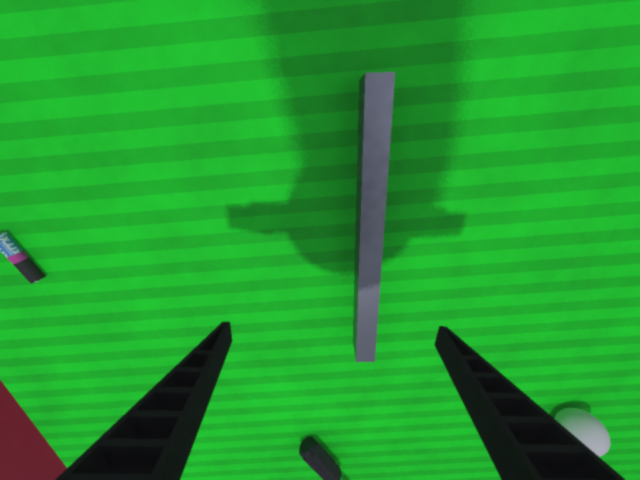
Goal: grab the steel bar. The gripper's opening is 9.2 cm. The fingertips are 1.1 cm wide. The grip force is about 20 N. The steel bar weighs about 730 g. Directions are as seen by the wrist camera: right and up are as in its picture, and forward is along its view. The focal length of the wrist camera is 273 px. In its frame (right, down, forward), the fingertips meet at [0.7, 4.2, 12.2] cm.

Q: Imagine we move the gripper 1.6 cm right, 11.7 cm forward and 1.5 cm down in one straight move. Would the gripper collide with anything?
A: No
